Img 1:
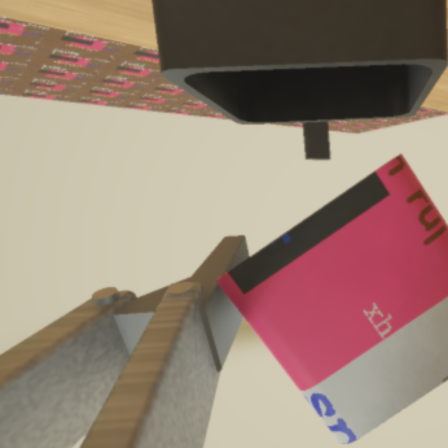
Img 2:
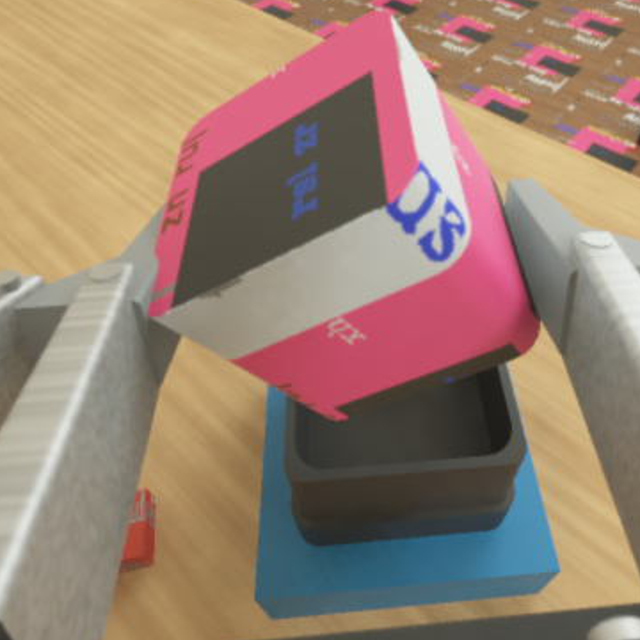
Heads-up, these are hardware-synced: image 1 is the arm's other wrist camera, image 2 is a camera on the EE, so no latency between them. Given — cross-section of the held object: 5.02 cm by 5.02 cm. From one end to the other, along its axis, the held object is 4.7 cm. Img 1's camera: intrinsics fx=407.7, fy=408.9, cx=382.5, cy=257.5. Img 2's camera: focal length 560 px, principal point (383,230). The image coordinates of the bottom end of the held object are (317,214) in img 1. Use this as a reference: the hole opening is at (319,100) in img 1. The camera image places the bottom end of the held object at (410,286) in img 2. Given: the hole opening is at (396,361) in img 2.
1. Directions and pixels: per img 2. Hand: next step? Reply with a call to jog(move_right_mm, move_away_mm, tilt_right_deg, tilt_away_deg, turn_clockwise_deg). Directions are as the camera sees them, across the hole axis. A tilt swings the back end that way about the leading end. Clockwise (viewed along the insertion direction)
jog(-2.7, -2.5, 31, 5, 0)

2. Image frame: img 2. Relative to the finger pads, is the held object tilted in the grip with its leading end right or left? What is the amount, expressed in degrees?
Right, 31°

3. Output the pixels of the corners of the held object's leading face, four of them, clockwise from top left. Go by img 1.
(206,286), (405,149), (388,168), (262,254)

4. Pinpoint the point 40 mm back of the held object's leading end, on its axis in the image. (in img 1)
(399,332)

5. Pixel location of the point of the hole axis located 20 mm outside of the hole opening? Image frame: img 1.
(325,180)

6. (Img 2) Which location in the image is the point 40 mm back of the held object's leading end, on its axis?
(299,175)

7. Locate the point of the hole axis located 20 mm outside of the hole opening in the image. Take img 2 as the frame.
(397,317)

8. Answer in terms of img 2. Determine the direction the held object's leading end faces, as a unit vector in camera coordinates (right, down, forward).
[0.52, 0.55, 0.66]

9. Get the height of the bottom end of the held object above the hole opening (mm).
28.7 mm

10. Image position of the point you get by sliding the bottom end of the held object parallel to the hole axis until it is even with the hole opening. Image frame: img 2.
(407,353)

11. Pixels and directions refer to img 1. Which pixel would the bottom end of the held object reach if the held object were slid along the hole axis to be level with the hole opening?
(308,102)
